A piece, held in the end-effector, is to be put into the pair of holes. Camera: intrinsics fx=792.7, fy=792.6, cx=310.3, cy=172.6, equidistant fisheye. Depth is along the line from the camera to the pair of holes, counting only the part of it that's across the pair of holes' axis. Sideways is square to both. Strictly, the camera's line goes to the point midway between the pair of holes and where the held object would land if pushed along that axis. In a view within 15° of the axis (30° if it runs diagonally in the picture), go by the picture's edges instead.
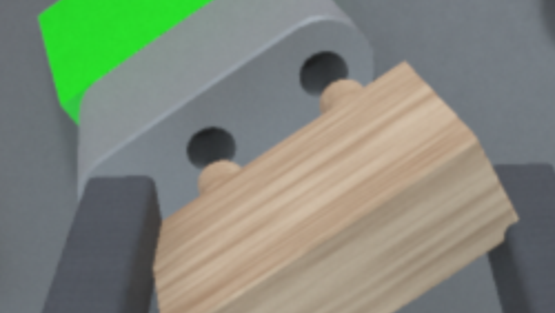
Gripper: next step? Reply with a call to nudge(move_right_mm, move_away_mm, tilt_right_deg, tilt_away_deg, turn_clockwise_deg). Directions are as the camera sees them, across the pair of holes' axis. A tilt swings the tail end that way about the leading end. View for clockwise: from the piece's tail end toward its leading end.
nudge(-0.1, -0.2, 0, 0, 0)

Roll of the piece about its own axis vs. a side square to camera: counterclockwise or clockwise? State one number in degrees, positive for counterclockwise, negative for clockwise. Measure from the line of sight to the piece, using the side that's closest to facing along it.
9

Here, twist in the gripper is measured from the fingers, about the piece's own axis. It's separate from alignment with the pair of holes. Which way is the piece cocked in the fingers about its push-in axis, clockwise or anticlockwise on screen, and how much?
anticlockwise, 29°

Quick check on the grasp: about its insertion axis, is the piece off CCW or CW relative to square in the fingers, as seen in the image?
CCW
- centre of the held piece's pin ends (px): (281, 141)
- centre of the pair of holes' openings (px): (267, 112)
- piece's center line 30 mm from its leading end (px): (329, 242)
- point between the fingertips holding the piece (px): (321, 202)
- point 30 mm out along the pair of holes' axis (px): (308, 198)
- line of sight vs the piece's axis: 30°
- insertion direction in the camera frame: [-0.24, -0.48, 0.84]
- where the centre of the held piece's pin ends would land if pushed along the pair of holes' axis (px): (268, 113)
